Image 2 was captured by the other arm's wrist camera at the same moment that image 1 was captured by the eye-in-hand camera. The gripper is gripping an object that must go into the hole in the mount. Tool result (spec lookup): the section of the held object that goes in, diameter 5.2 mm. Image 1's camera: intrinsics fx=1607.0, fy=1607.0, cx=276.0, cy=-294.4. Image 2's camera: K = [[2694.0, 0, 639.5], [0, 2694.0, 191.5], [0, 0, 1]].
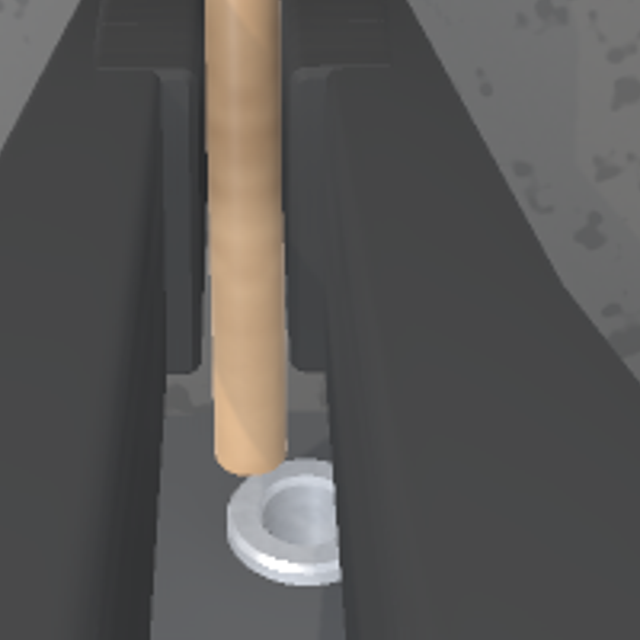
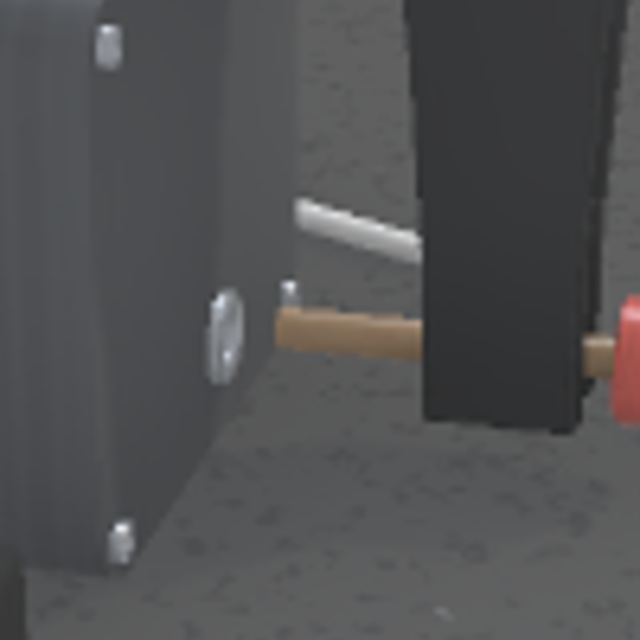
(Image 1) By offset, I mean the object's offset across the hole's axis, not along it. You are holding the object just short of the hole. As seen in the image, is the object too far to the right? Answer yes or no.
No
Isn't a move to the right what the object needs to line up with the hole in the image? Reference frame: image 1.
Yes
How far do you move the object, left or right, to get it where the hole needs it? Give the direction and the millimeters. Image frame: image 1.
4 mm right
